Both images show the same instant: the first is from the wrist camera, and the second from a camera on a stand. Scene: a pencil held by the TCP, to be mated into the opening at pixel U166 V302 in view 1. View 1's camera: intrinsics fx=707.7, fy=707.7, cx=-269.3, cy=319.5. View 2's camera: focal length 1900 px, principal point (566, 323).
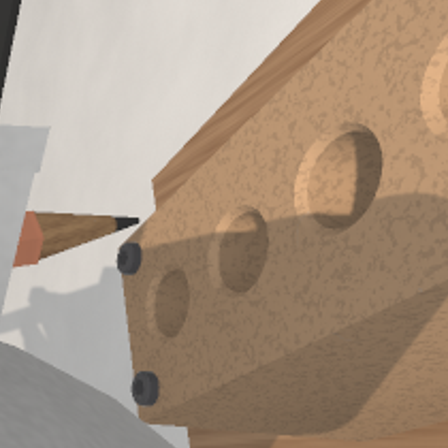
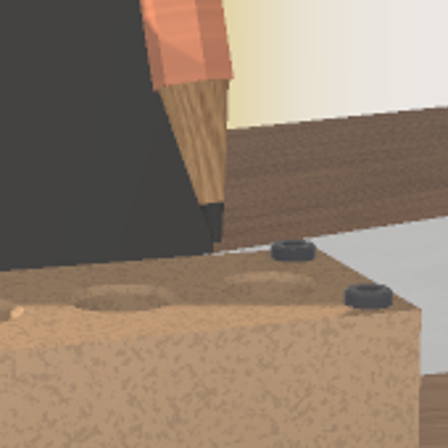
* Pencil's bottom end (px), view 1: (137, 220)
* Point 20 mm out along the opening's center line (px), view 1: (58, 295)
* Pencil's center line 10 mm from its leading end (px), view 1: (86, 228)
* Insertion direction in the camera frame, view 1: [0.99, 0.08, -0.07]
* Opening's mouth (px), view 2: (267, 284)
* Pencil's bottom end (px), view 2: (217, 242)
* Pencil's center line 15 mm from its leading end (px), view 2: (200, 130)
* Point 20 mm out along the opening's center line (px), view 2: (268, 146)
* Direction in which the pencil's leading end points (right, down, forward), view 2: [0.14, 0.99, 0.06]
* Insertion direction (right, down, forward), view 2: [-0.04, 0.96, 0.27]
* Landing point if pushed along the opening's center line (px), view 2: (218, 310)
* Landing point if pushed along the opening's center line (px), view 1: (191, 224)
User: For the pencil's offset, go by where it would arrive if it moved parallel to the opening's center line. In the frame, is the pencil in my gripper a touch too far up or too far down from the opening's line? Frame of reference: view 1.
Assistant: up
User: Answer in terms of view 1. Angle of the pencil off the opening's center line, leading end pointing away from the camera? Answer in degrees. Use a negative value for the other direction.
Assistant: +10
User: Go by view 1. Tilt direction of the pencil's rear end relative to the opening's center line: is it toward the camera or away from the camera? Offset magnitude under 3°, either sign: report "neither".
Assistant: Toward
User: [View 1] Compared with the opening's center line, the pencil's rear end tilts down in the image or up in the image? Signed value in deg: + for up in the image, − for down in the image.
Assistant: -12
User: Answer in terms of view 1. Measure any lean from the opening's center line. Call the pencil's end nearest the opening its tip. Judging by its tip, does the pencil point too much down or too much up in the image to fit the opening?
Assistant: up
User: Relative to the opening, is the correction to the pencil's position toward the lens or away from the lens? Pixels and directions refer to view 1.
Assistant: Away from the lens
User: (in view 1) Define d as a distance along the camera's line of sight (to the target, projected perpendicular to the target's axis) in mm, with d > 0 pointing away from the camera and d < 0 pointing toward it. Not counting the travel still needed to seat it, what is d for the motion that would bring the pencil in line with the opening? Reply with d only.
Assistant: 5
